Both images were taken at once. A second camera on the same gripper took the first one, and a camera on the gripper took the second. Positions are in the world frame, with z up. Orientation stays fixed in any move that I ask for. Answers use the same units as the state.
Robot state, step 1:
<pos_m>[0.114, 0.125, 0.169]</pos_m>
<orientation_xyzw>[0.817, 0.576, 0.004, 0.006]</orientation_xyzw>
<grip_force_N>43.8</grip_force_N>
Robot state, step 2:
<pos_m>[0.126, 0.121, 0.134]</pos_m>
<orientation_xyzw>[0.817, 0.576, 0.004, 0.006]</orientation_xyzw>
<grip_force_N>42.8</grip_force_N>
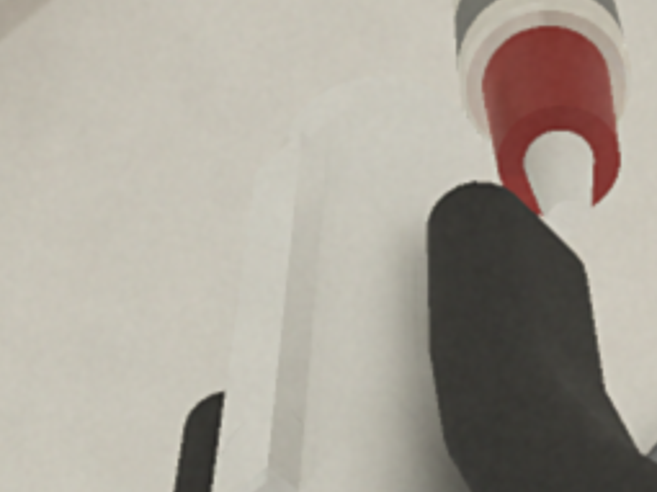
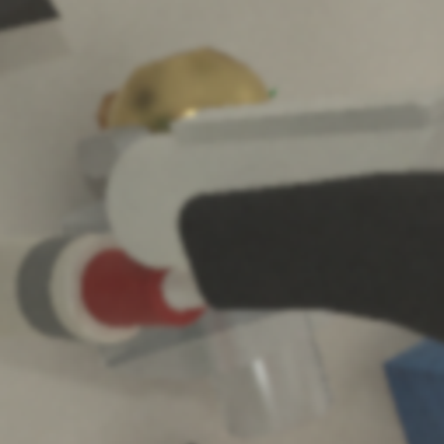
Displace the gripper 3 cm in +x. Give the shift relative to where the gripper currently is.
[0.030, 0.000, 0.000]
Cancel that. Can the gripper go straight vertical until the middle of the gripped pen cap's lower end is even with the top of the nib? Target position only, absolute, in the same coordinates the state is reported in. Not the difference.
[0.126, 0.121, 0.132]
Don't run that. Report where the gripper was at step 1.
[0.114, 0.125, 0.169]
